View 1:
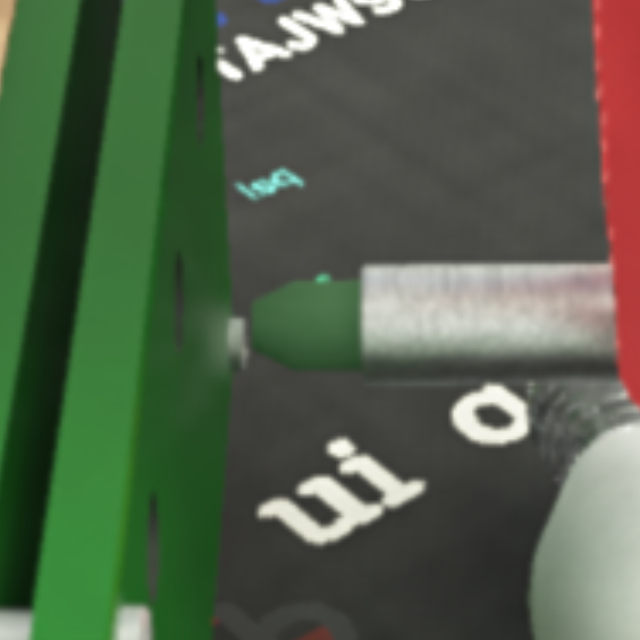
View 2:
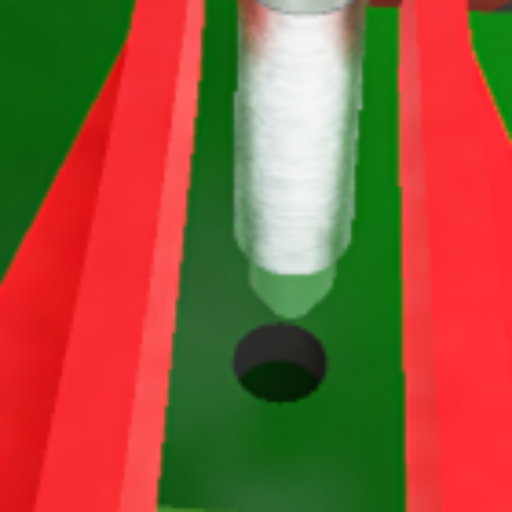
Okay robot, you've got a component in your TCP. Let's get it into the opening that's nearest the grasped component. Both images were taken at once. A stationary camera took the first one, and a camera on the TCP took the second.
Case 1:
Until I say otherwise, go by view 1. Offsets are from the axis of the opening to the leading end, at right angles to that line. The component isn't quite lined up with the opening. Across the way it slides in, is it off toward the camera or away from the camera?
away
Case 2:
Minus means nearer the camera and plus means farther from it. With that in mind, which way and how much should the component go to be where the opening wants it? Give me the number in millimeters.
-0.8 mm
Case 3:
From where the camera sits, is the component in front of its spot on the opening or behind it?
behind
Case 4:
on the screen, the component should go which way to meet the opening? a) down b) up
b
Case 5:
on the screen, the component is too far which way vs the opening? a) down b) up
a
